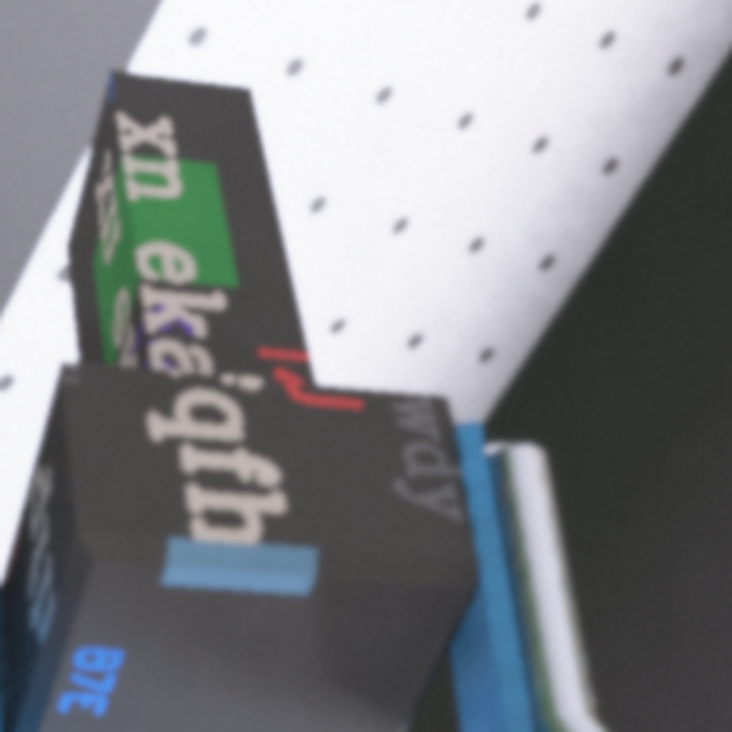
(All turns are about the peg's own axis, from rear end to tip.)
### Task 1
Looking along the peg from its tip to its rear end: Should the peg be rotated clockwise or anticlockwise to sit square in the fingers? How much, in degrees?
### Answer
clockwise, 16 degrees
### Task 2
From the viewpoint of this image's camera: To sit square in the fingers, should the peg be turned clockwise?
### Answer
no
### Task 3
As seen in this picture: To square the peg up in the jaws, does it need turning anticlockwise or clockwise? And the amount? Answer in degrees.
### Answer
anticlockwise, 16 degrees
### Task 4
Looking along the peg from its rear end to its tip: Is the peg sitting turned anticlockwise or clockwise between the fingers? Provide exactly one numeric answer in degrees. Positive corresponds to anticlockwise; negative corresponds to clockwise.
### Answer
-16
